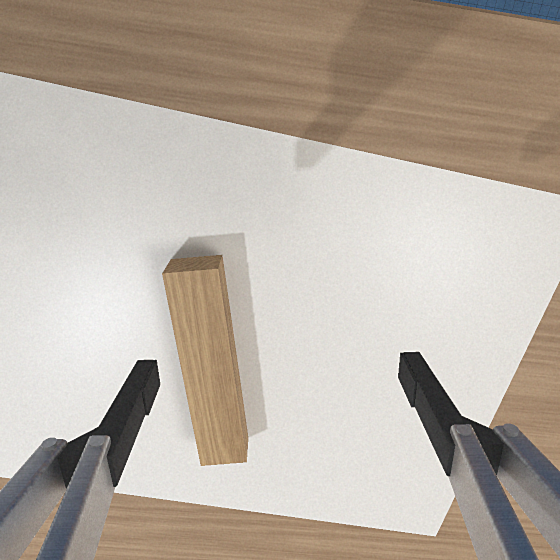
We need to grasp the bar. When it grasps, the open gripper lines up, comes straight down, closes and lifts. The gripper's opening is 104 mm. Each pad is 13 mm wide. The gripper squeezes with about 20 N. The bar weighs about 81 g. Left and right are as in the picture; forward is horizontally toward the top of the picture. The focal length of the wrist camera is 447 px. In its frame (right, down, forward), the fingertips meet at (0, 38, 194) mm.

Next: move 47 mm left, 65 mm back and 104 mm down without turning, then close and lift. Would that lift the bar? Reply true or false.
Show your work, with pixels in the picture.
Open fingertips: (135, 365) and (283, 361)
Their height above the table: 11 mm
Way in: clear.
The fingers overlap it by 15 mm from their tips.
Width at the pads: 34 mm
Once gripped, the pads press on it head-on.
Weight: about 81 g
Center of mass: (210, 366), 1 mm horizontally from the middle of where it's gripped
The pads can hold that.
Answer: true

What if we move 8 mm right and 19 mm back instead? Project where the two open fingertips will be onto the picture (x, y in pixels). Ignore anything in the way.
(181, 408) and (412, 401)

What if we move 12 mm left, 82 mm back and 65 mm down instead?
(176, 422) and (339, 417)
